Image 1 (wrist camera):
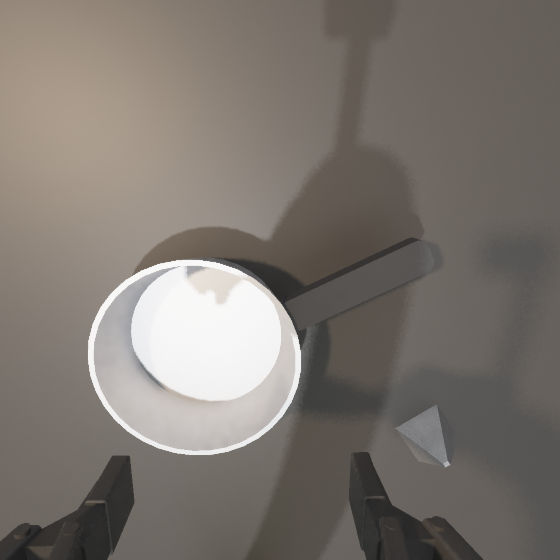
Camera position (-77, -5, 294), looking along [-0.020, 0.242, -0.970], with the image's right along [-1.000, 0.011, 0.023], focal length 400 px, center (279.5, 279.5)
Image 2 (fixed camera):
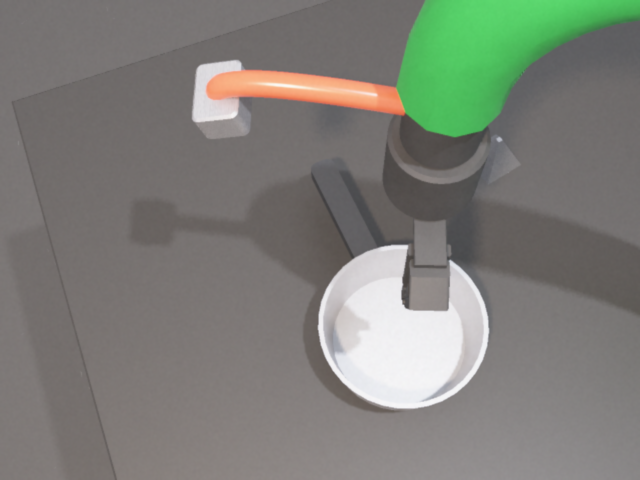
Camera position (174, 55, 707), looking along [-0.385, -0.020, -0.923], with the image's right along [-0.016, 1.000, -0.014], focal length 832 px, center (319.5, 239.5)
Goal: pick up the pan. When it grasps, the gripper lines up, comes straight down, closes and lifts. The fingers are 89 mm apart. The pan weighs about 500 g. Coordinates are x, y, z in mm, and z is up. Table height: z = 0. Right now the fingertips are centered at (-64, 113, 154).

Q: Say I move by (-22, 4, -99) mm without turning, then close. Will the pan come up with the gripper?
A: No.

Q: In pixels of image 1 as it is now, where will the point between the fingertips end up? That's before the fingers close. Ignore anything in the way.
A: (285, 373)

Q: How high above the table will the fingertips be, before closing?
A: 54 mm

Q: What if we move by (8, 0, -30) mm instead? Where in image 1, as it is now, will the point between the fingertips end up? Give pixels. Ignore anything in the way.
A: (230, 434)

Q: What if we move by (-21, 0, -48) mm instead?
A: (287, 411)

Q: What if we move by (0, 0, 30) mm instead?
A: (235, 542)

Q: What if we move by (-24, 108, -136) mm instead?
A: (288, 468)

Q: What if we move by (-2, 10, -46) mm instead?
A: (252, 431)

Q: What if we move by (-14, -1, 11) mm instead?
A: (276, 495)

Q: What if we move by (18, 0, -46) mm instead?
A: (213, 415)

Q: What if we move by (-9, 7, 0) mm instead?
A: (264, 491)
